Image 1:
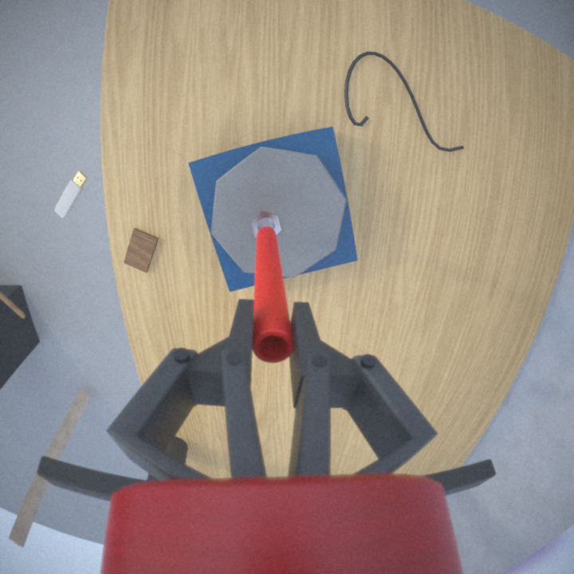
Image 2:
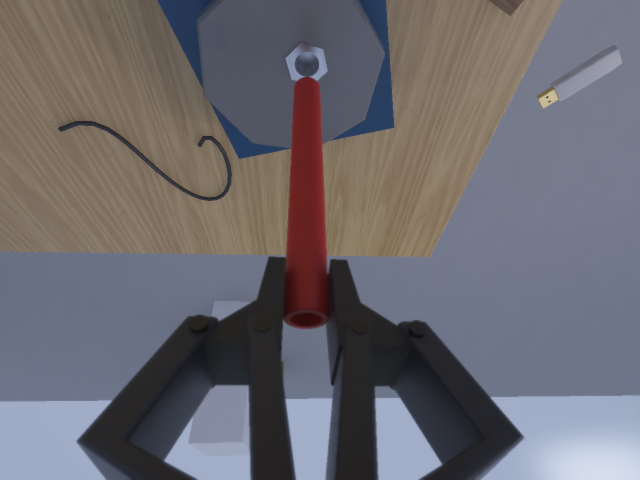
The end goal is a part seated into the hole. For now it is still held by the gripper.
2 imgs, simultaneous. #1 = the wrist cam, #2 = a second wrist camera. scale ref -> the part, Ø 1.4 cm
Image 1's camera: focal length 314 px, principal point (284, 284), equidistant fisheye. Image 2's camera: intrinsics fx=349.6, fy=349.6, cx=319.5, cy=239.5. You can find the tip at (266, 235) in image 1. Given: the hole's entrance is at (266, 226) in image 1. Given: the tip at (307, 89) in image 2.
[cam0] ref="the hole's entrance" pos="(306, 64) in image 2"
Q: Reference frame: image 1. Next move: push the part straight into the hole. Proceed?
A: Yes. It's lined up and straight, so push it straight in.
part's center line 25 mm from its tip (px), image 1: (267, 246)
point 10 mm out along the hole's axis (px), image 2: (306, 73)
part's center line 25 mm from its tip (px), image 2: (306, 116)
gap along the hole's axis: 27.7 mm
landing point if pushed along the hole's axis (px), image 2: (307, 64)
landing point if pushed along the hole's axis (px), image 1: (266, 226)
